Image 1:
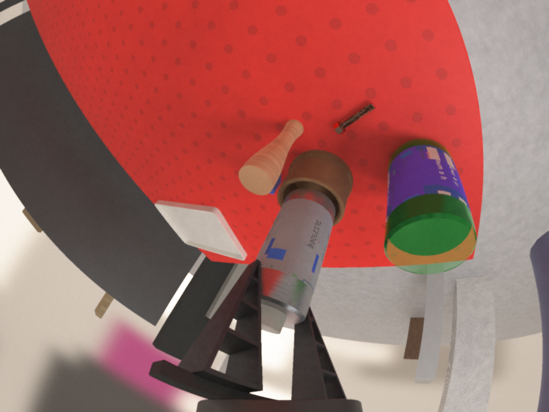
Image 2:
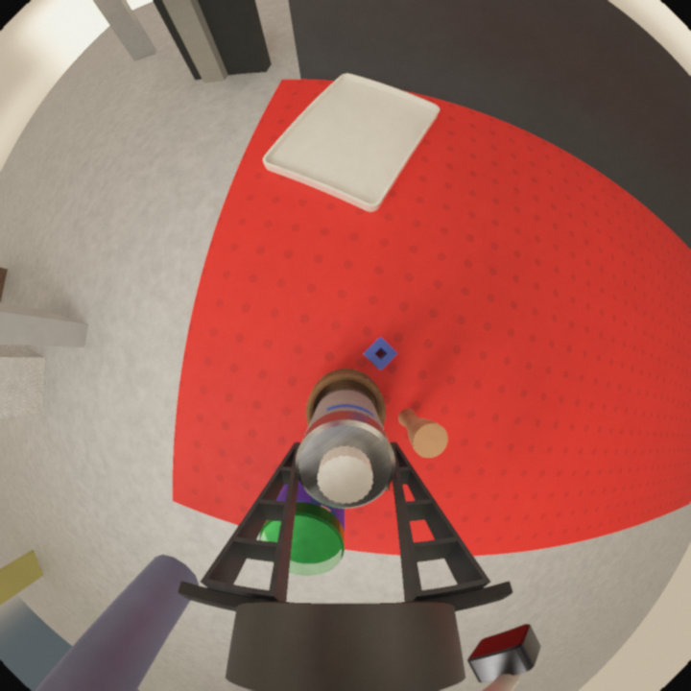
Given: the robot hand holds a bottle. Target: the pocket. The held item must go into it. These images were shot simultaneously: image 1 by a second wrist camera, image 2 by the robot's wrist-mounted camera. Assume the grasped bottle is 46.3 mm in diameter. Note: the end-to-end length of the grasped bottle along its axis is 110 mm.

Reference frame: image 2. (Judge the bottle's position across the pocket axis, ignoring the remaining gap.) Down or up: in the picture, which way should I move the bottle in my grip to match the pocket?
up
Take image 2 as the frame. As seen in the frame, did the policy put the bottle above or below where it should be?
Below
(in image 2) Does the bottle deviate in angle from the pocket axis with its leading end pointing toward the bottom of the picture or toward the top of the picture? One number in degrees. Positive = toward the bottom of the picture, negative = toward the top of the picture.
-2.6
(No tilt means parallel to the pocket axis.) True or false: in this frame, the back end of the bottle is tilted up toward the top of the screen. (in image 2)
False
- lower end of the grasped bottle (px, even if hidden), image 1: (310, 207)
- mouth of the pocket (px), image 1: (309, 206)
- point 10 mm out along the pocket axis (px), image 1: (306, 213)
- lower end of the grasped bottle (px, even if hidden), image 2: (345, 415)
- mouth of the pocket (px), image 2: (345, 413)
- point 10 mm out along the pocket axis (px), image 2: (345, 416)
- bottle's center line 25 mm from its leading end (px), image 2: (345, 424)
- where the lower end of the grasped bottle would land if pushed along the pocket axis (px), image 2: (345, 415)
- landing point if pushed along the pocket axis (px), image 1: (310, 205)
